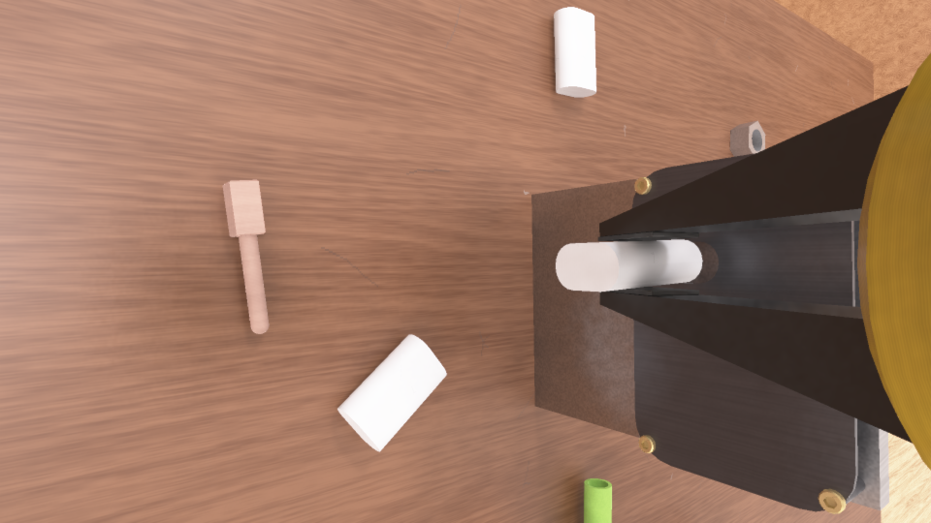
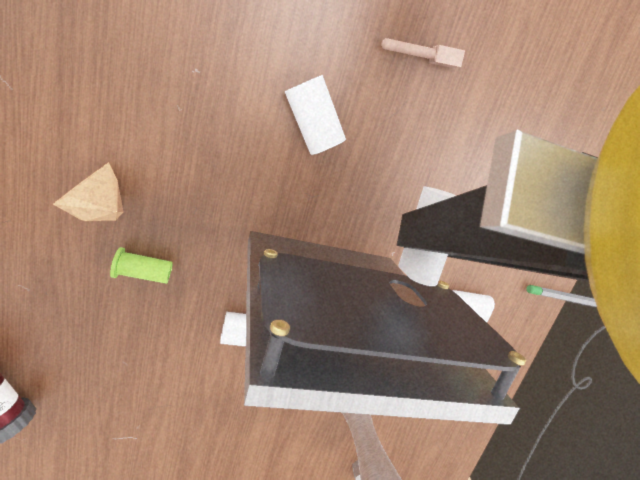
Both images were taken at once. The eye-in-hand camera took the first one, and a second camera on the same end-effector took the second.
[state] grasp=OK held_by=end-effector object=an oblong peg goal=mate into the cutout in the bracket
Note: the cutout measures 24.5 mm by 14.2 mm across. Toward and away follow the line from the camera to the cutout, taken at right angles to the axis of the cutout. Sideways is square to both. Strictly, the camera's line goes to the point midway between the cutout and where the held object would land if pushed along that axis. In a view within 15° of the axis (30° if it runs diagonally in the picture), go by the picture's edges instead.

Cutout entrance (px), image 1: (683, 262)
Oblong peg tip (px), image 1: (668, 261)
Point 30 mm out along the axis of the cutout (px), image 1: (631, 264)
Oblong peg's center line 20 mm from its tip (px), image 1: (629, 263)
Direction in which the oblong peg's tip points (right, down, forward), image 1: [0.82, -0.04, 0.57]
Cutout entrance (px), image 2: (407, 292)
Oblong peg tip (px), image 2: (416, 274)
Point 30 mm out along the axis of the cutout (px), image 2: (429, 236)
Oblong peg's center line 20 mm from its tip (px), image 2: (430, 234)
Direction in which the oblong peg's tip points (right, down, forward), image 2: [-0.23, 0.94, 0.27]
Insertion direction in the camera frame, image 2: [-0.27, 0.92, 0.30]
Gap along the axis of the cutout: 11 mm
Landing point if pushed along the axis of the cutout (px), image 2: (409, 293)
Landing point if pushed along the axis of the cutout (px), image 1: (685, 260)
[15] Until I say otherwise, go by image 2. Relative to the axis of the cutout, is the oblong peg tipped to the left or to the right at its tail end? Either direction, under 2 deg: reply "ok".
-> Left
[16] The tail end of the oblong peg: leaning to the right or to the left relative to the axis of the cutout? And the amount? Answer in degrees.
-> 3 deg left
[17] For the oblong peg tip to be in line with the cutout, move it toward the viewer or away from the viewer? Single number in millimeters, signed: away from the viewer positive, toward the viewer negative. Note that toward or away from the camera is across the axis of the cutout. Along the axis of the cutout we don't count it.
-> 0
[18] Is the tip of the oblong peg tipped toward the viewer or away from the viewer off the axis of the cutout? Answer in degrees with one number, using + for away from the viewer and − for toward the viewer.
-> -1
